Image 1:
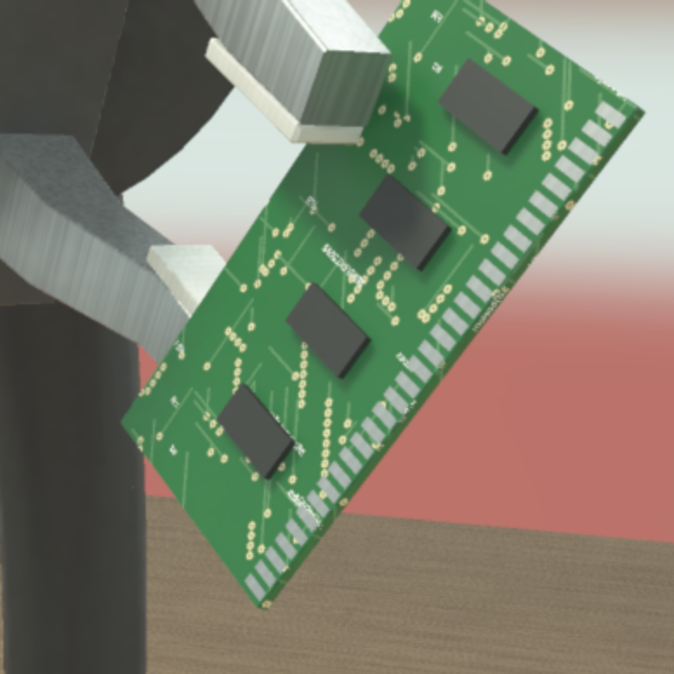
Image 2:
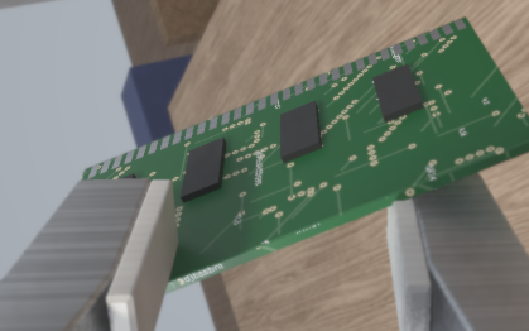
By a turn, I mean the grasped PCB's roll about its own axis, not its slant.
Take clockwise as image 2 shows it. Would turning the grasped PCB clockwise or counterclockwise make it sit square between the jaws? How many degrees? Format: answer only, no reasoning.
22° clockwise
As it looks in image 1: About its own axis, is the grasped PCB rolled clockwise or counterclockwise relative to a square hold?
Clockwise
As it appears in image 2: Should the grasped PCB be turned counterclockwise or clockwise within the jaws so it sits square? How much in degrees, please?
22° clockwise
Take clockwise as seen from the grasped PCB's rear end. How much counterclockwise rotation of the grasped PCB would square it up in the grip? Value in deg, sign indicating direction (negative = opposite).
-22
